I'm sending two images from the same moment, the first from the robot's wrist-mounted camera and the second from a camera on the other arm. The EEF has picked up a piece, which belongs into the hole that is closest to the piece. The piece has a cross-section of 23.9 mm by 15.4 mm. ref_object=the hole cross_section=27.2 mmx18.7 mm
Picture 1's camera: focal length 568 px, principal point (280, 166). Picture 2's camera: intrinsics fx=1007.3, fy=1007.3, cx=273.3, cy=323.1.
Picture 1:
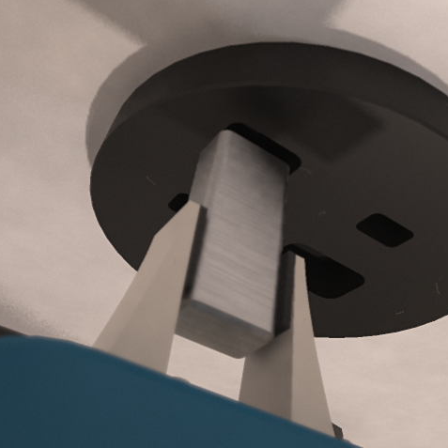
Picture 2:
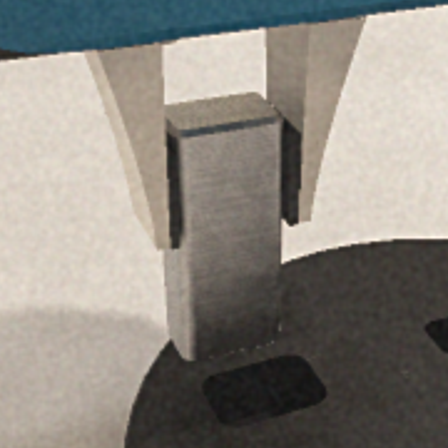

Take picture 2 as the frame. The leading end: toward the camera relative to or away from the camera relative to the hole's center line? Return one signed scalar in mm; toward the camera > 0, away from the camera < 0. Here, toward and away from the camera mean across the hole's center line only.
-5.1

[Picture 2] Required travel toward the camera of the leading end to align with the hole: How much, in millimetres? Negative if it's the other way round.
5.1

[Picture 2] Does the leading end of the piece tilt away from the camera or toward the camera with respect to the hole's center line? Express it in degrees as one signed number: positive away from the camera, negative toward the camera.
-5

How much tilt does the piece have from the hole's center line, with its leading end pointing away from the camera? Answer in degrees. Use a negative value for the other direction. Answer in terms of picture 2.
-5

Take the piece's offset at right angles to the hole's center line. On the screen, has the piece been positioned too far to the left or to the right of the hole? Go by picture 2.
It has been positioned too far to the left.

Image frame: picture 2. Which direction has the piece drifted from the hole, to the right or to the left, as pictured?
It has drifted to the left.
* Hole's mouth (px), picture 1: (256, 155)
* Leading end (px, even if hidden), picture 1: (245, 159)
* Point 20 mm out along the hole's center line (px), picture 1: (244, 203)
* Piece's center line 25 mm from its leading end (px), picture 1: (233, 226)
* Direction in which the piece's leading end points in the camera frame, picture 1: [0.07, -0.71, 0.71]
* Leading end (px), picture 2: (224, 337)
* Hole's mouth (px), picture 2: (264, 389)
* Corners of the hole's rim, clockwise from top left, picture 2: (196, 379), (300, 350), (333, 399), (225, 432)
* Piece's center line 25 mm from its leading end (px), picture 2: (222, 243)
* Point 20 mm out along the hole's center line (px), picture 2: (265, 324)
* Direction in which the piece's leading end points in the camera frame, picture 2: [-0.01, 0.82, 0.57]
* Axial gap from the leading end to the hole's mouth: 12.0 mm
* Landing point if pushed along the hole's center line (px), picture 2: (224, 374)
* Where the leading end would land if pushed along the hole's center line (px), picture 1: (252, 131)

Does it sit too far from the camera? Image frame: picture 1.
No.

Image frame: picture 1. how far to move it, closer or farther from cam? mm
farther, 10.2 mm
